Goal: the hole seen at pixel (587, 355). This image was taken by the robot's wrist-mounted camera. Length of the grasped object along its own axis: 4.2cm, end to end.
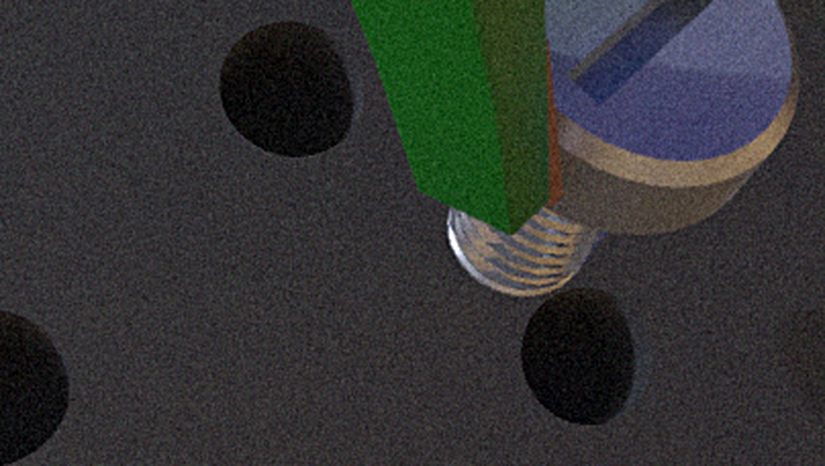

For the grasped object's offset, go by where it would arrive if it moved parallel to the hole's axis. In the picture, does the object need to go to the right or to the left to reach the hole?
It needs to go to the right.

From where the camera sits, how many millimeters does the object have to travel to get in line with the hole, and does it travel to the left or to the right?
15 mm, to the right

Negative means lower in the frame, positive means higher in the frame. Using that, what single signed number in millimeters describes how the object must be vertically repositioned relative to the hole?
-9 mm

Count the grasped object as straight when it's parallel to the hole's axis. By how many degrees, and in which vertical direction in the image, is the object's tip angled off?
13° down

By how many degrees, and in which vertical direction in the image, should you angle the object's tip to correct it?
13° up

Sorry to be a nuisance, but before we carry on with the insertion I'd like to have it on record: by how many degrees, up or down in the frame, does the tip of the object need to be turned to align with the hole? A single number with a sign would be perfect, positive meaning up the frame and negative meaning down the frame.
+13°
